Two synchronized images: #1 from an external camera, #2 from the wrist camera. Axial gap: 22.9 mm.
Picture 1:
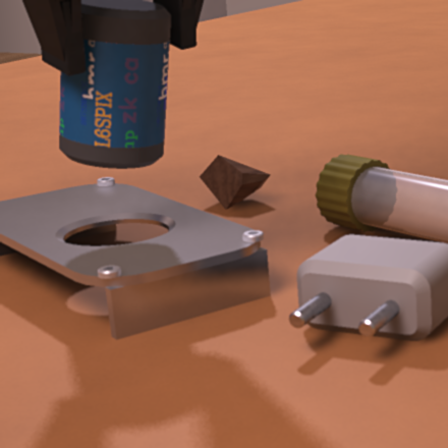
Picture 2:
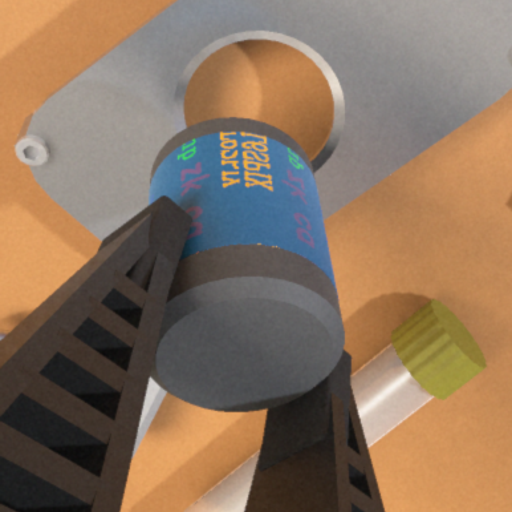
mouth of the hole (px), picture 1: (116, 228)
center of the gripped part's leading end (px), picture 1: (111, 157)
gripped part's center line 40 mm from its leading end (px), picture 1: (116, 13)
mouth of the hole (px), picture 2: (261, 115)
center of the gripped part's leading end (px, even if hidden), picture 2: (234, 180)
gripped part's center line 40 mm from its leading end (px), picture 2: (246, 344)
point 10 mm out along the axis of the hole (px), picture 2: (265, 136)
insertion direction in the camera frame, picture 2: [-0.25, -0.57, 0.78]
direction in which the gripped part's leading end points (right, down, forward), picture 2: [-0.22, -0.69, 0.69]
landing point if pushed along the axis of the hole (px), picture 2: (228, 128)
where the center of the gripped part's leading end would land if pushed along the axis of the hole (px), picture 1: (121, 234)
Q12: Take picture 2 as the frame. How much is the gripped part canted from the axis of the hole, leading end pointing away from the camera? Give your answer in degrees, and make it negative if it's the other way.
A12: -9
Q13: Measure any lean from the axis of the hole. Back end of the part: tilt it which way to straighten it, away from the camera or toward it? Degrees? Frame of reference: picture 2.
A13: Toward the camera, 9°
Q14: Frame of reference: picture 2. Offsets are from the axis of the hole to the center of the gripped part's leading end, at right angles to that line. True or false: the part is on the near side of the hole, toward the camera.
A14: False
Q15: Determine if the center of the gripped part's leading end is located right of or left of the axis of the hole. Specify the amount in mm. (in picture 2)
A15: left, 7 mm
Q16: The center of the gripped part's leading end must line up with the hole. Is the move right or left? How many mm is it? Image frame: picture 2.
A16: right, 7 mm
